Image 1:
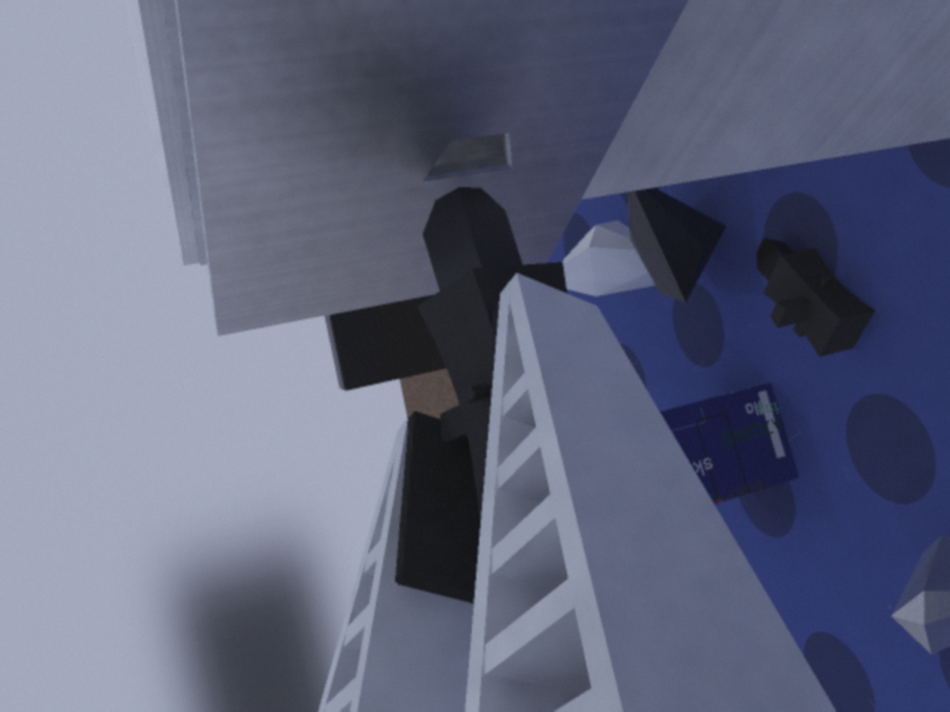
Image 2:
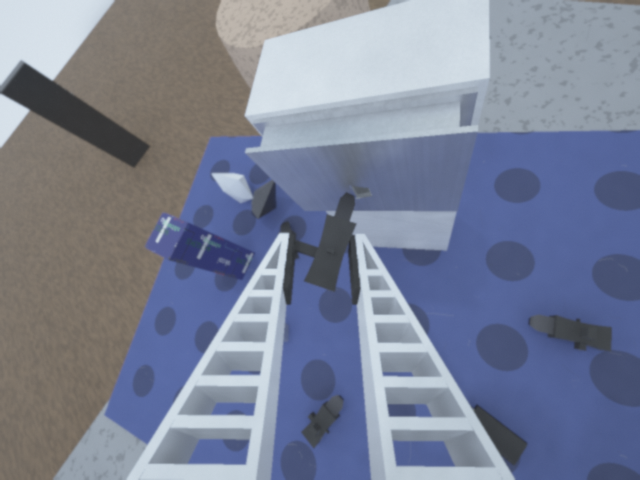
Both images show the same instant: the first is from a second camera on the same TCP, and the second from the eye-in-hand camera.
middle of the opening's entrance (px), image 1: (474, 156)
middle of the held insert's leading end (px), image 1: (461, 193)
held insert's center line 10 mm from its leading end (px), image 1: (488, 278)
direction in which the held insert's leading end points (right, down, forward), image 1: [-0.29, -0.94, 0.16]
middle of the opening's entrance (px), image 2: (361, 192)
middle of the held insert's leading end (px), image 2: (349, 195)
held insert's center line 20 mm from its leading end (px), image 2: (332, 248)
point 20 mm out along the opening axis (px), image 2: (354, 245)
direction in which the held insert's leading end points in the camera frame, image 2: [0.32, -0.93, 0.17]
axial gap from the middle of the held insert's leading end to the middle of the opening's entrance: 1.9 mm
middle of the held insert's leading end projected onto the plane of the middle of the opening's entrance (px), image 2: (350, 190)
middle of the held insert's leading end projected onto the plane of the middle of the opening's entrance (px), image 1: (456, 179)
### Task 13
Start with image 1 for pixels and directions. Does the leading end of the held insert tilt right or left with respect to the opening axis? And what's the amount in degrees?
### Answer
4 degrees right
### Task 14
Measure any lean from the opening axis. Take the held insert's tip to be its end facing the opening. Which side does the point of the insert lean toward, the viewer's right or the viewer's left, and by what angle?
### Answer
The viewer's right, 4°
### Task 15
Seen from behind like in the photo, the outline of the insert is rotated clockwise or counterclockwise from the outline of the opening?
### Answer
clockwise
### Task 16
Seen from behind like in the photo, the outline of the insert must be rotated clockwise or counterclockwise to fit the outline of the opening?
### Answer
counterclockwise
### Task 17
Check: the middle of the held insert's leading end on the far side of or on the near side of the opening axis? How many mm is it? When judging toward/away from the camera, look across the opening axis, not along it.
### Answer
2.9 mm to the far side
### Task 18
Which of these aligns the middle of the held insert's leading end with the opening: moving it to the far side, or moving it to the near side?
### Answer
near side
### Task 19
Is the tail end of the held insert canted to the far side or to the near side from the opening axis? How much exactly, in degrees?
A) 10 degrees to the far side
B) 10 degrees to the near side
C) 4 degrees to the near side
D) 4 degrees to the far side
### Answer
A
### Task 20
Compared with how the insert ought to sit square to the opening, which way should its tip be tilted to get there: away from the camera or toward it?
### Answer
Away from the camera
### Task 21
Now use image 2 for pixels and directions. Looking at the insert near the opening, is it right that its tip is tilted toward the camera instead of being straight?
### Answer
Yes
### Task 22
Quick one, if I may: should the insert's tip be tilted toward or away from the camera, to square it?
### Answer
Away
